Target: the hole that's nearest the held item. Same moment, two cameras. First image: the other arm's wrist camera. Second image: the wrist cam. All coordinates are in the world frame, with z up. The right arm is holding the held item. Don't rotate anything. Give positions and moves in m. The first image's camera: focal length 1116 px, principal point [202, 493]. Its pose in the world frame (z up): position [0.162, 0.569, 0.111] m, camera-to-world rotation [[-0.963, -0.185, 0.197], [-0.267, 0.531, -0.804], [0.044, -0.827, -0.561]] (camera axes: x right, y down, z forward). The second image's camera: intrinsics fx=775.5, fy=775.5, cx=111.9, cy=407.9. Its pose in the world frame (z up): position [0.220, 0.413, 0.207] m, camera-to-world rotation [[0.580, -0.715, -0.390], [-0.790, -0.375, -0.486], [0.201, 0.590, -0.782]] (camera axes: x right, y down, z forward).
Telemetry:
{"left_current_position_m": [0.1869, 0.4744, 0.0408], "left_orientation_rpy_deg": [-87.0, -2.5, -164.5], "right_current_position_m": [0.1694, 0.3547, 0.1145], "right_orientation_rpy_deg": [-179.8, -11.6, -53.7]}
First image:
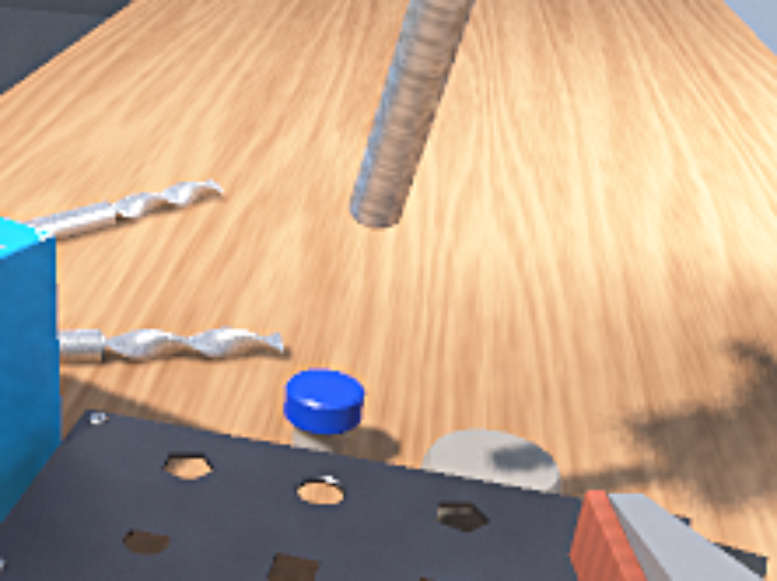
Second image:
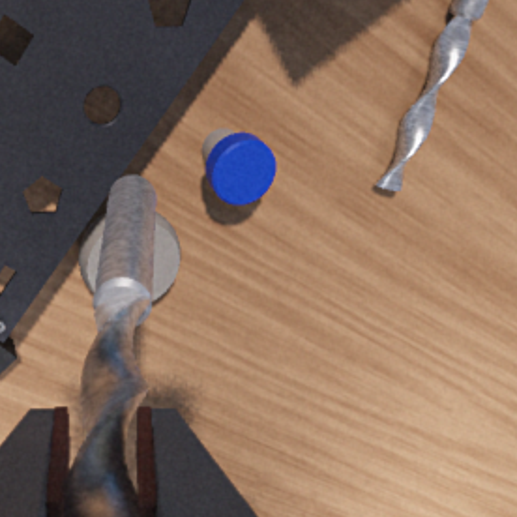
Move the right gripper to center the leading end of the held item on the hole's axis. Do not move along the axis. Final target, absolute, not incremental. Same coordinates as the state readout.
[0.1737, 0.3489, 0.1145]

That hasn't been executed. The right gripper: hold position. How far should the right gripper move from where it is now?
[0.0000, 0.0000, 0.0000]
